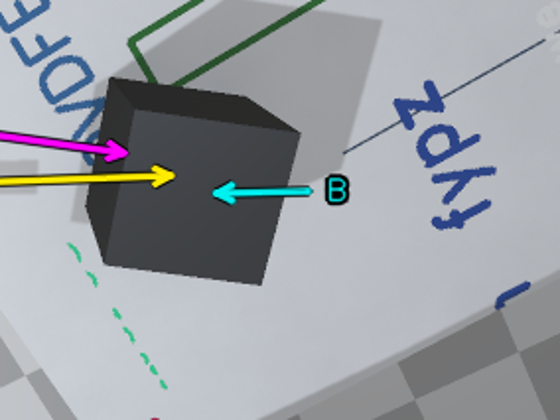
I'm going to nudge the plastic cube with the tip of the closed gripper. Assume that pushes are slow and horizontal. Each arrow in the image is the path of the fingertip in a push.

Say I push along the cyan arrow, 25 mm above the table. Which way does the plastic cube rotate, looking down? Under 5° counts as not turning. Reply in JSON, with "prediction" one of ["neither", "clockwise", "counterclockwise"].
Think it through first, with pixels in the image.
The push goes from (308, 191) to (216, 193).
In the image, it goes mostly left.
The center of mass is at (180, 174).
The push's line passes below the center of mass.
Pushing left, below the center of mass, turns it clockwise.
Answer: {"prediction": "clockwise"}
